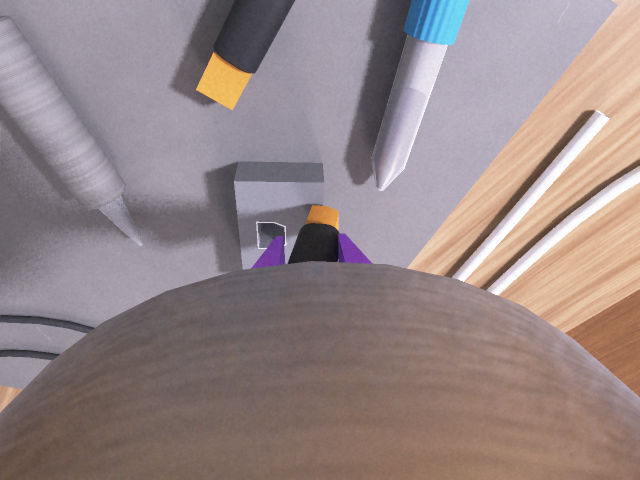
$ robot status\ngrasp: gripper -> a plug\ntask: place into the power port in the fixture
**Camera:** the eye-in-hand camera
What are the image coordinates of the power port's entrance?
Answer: (271, 235)

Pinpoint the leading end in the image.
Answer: (325, 220)

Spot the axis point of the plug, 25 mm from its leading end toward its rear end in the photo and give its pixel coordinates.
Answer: (316, 253)

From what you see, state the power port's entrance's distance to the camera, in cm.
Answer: 19.5 cm

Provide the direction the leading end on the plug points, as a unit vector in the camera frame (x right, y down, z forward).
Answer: [0.16, -0.56, 0.82]

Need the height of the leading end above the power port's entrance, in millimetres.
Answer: 4 mm

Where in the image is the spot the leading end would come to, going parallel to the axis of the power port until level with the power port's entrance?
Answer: (325, 215)

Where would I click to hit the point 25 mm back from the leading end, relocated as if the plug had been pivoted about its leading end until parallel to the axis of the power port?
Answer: (328, 258)

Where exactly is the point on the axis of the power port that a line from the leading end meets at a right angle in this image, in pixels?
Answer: (271, 241)

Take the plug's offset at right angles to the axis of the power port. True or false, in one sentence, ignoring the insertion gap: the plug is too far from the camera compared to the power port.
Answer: False, it is not too far from the camera.

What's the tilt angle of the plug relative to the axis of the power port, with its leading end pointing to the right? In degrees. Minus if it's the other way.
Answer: 11

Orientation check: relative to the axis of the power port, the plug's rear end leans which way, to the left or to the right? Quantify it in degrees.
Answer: left, 11°

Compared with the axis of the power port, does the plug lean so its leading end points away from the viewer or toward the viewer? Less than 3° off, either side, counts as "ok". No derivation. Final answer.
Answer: away

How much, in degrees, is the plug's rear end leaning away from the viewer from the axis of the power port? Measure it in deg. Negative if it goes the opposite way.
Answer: -5
